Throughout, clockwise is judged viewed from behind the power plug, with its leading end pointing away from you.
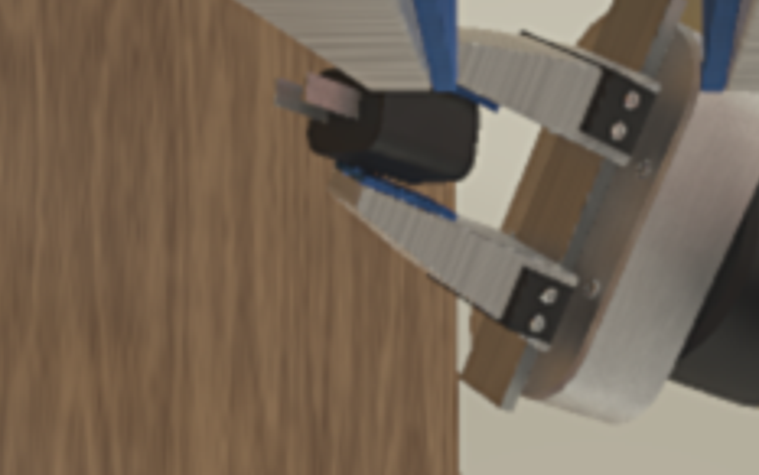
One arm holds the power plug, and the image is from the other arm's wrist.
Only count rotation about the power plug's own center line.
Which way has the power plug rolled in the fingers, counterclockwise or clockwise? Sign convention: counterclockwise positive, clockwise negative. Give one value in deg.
-20
